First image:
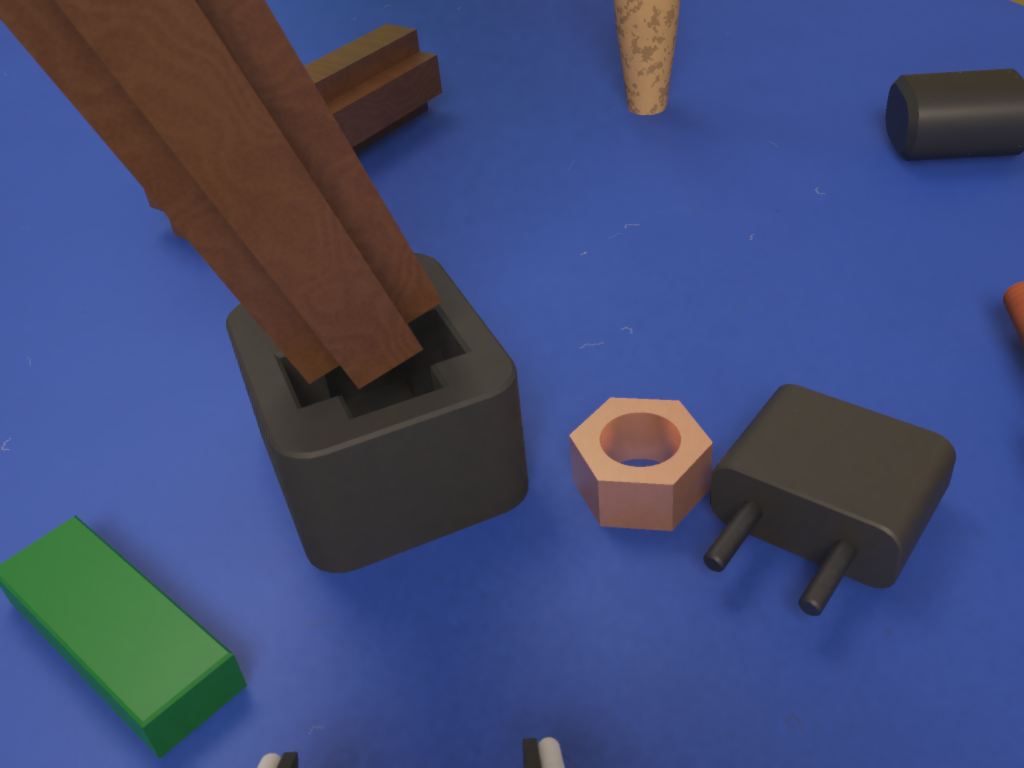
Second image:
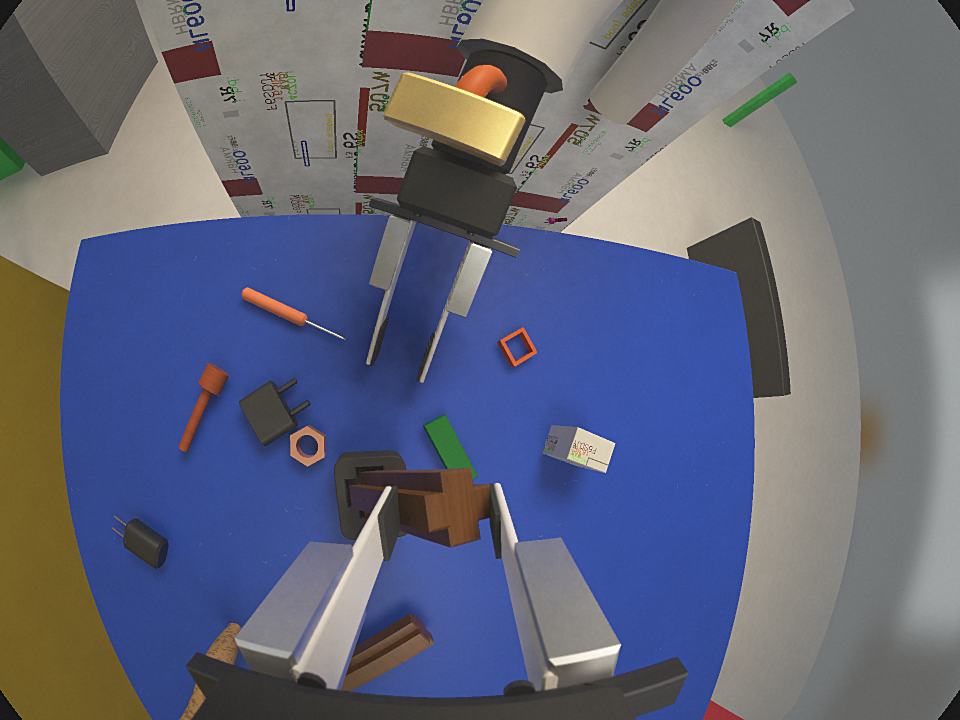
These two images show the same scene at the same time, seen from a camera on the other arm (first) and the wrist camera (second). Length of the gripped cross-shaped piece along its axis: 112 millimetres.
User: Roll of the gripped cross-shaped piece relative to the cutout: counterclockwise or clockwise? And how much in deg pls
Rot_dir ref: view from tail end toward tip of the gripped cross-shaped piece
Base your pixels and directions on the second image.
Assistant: 0 deg
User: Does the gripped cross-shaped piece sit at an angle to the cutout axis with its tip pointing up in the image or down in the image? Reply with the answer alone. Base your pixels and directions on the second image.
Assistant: Down
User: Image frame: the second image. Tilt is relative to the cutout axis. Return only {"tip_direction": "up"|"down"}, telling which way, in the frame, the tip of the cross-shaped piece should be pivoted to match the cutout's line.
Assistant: {"tip_direction": "up"}
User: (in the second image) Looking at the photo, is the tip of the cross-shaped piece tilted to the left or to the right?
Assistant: To the left.
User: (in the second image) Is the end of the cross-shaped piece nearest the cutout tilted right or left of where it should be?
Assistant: left
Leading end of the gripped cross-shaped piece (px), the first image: [366, 323]
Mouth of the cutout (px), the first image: [371, 352]
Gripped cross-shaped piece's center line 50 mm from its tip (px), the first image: [237, 141]
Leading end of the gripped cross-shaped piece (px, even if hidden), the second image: [371, 493]
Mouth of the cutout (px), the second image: [371, 492]
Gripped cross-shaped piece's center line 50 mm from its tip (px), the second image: [400, 498]
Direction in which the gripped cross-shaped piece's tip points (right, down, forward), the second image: [-0.57, 0.27, 0.77]
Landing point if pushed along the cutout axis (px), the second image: [371, 491]
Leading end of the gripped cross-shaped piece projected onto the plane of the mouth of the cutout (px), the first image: [372, 354]
